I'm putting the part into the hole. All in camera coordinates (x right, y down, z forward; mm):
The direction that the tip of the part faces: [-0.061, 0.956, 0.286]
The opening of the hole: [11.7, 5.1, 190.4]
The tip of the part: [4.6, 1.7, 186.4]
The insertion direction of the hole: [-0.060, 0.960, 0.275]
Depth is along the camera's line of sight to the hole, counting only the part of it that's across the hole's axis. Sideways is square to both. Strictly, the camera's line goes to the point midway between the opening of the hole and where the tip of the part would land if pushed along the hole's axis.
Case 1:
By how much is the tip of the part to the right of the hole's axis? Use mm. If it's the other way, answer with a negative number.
-7
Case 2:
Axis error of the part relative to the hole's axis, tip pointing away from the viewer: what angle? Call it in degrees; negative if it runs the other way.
1
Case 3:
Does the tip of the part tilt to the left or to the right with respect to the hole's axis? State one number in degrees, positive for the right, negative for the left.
0
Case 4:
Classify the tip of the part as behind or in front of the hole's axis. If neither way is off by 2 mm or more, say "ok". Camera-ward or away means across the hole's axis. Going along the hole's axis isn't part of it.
in front
